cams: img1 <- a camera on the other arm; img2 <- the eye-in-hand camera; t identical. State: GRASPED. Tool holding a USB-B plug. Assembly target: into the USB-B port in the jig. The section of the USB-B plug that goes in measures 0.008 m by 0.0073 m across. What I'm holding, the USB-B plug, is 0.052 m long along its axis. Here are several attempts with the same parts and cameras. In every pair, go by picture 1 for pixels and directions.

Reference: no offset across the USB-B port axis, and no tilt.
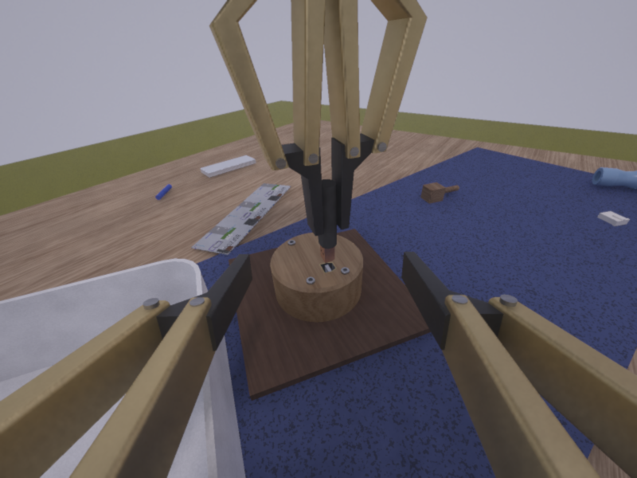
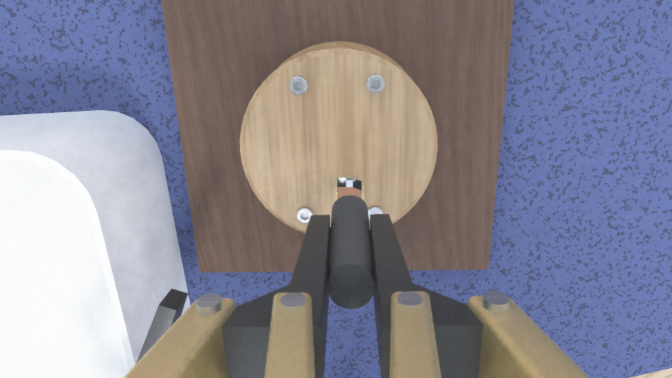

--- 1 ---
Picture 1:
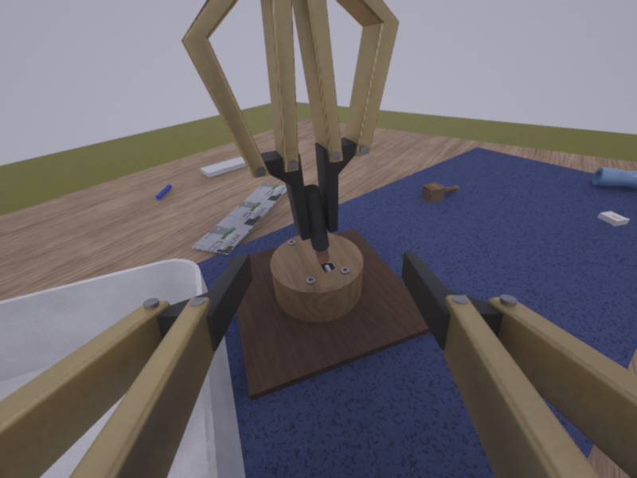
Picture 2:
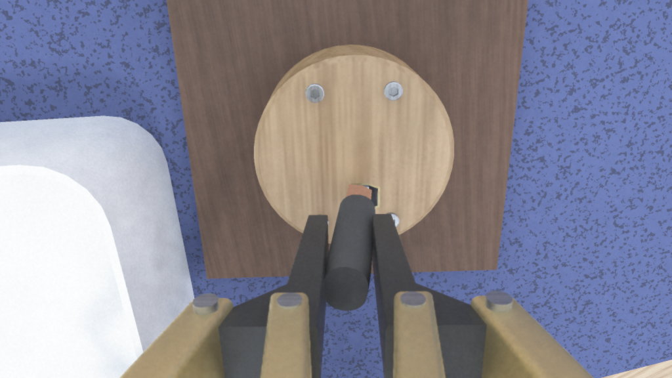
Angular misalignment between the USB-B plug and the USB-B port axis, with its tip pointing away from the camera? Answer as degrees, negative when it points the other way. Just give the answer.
+2

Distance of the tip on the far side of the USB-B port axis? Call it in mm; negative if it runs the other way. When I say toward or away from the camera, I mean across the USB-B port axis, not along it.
+1.6

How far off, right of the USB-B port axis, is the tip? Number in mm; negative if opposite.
-3.1

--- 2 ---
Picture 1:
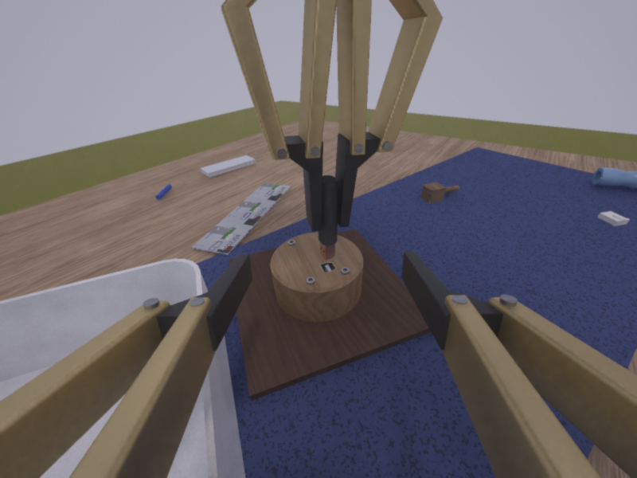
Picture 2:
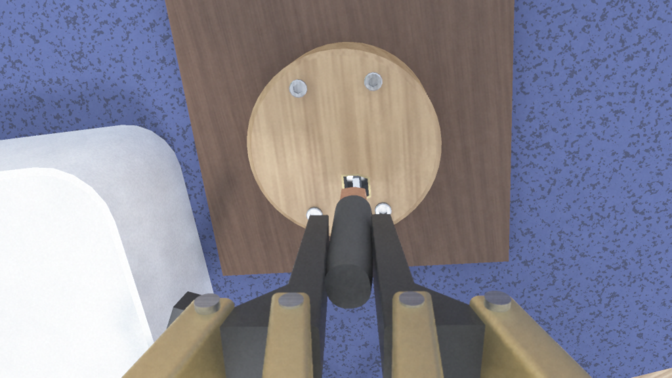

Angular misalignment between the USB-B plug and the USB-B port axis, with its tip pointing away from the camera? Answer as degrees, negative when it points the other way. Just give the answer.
0

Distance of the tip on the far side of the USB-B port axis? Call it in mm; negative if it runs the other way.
+0.1

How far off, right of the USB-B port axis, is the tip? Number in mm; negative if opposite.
0.0

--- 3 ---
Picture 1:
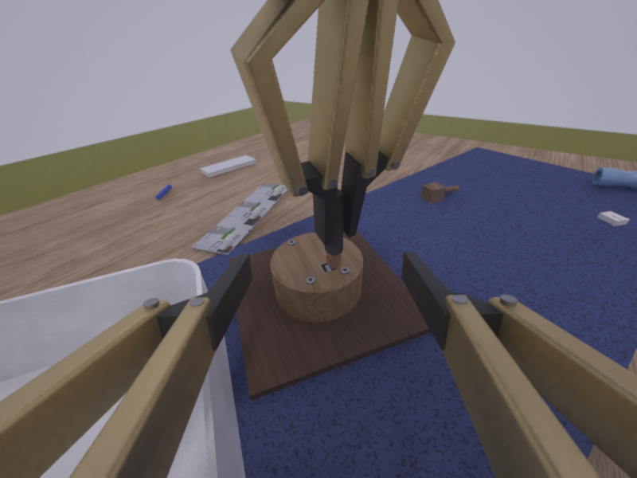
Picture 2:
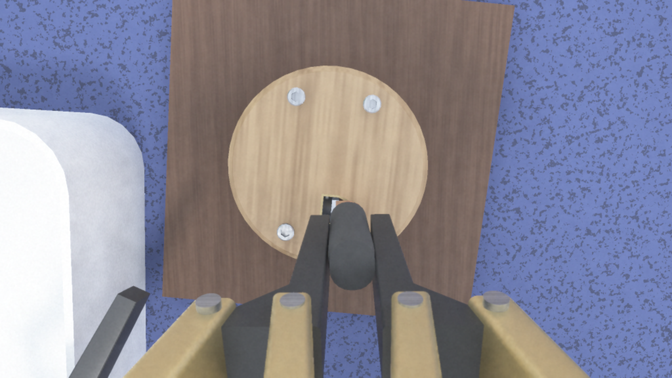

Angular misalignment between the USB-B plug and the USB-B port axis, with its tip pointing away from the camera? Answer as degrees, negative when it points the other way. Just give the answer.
0

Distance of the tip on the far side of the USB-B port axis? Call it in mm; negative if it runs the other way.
+1.5

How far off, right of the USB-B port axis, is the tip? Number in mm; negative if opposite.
+3.8

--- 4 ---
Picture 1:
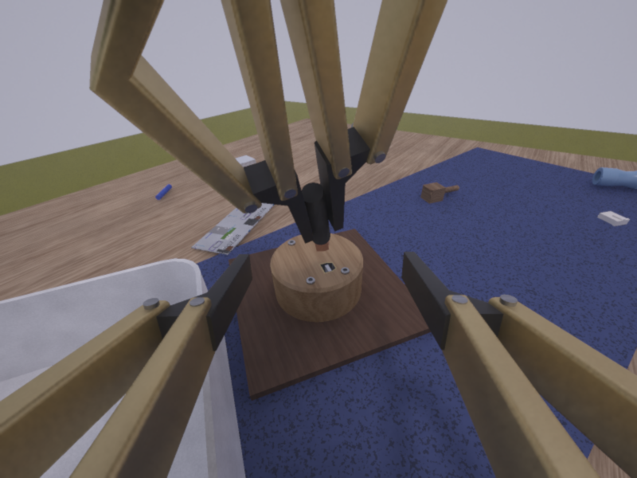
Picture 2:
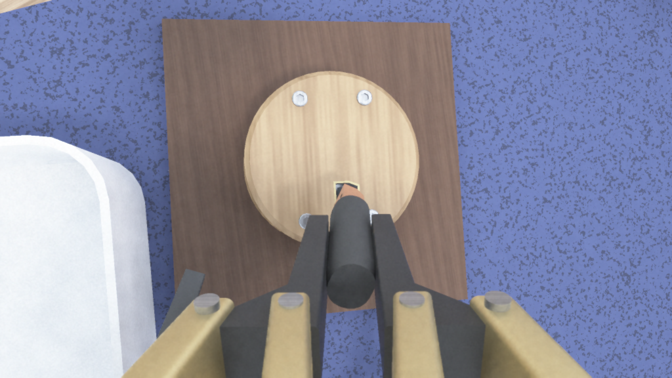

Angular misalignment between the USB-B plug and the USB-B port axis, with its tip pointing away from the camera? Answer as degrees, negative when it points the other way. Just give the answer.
+26

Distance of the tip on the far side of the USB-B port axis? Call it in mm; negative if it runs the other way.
-2.7

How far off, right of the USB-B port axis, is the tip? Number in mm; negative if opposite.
-2.8

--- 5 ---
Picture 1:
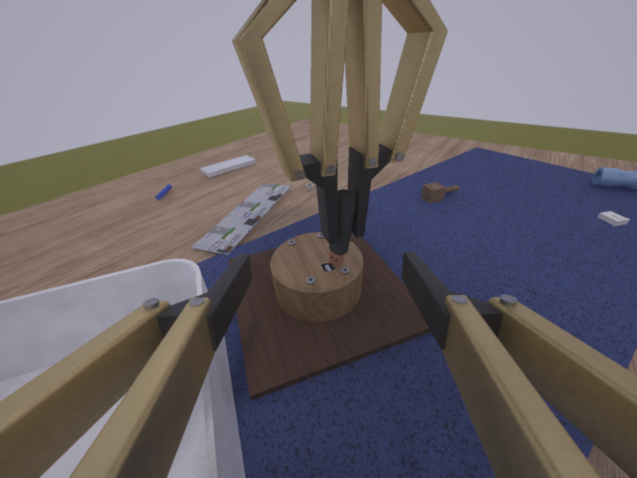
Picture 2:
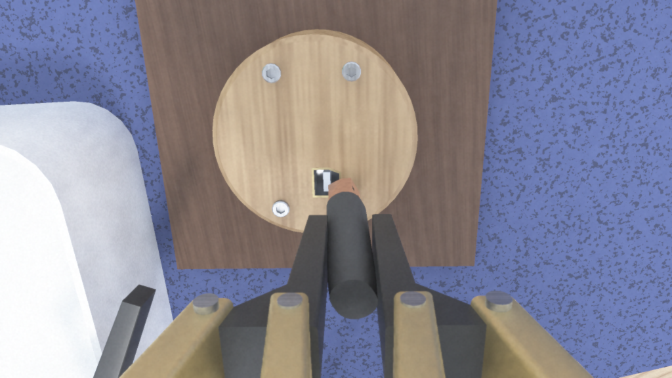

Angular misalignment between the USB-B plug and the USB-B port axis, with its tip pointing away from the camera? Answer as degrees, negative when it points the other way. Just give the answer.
+6

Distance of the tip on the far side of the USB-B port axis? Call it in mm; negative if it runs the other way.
+1.1

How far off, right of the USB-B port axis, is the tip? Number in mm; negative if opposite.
+5.7
